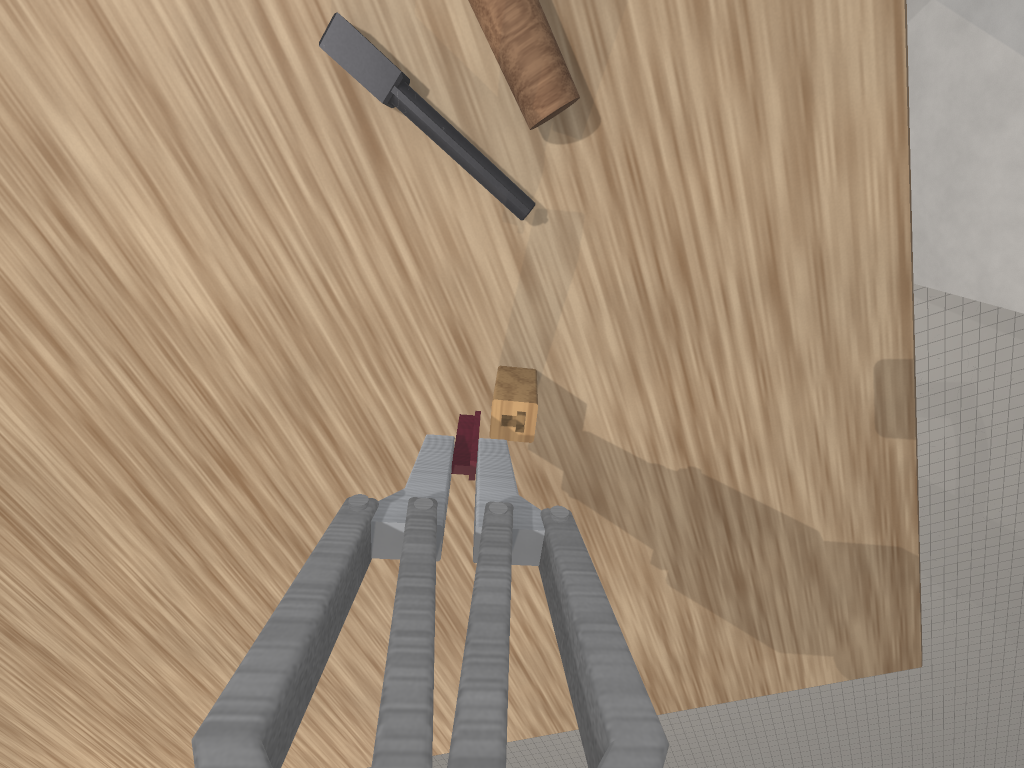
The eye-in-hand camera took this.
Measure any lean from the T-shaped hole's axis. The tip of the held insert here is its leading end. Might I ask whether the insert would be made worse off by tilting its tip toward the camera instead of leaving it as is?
Yes
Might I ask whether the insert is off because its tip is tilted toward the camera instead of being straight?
Yes
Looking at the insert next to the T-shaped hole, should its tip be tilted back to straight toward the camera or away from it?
Its tip should be tilted back away from the camera.
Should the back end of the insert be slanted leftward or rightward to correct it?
It should be slanted leftward.
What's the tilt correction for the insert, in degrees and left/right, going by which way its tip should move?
4° right
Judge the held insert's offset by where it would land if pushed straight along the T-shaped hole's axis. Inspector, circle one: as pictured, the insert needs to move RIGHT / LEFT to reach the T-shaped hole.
Right
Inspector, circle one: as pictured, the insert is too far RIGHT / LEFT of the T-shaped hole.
Left
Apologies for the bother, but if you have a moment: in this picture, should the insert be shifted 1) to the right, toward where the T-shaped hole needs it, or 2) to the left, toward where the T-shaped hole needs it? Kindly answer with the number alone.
1
